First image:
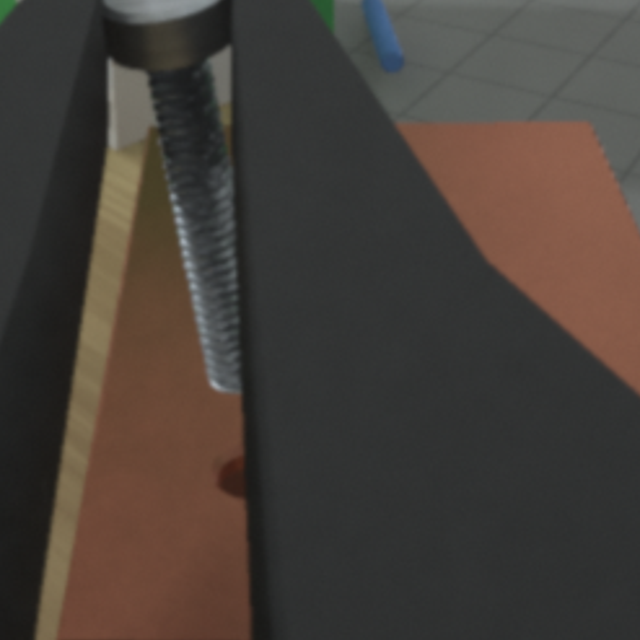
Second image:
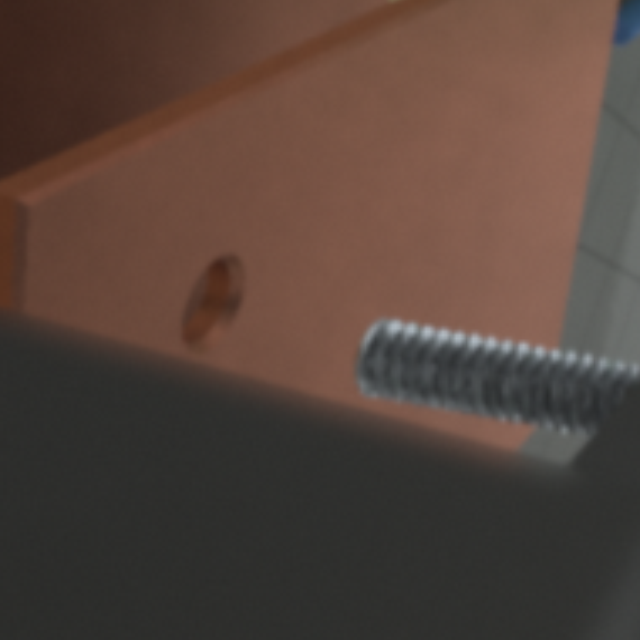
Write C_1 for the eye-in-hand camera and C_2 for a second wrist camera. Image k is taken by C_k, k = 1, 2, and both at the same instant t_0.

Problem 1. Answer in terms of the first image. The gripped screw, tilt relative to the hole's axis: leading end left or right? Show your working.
Leading end at [239, 375]
30 mm back along its center line: [171, 31]
If it were straight, that would be at [229, 25]
The difference has a component of 58.2 px left
At about 13.94 px/mm, that's 58.2 / 13.94 = 4.2 mm
Its back end leans asin(4.2 / 30) = 8° that way, so its leading end points right
So: Right
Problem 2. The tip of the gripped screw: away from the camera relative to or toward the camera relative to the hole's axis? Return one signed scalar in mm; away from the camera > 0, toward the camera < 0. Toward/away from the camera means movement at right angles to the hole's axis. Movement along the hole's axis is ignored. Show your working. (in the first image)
The first image: leading end at [239, 375], hole at [250, 471]
The second image: leading end at [373, 356], hole at [214, 304]
Let g be the gap along the axis, d the offset away from the first image's camera, and s the offset to the right in the first image
s ≈ -0.6 mm
In the first image it looks 7.1 mm out along the axis: 0.76 g + 0.65 d = 7.1
In the second image it looks 0.3 mm across the axis (down is positive): -0.56 d + 0.83 s = 0.3
Solving: g = 10.6 mm, d = -1.4 mm
So: -1.4
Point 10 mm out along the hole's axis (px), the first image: [247, 369]
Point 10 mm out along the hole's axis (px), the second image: [376, 352]
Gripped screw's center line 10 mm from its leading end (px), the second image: [536, 386]
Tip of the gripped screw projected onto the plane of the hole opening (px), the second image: [200, 305]
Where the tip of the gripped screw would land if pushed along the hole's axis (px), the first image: [242, 483]
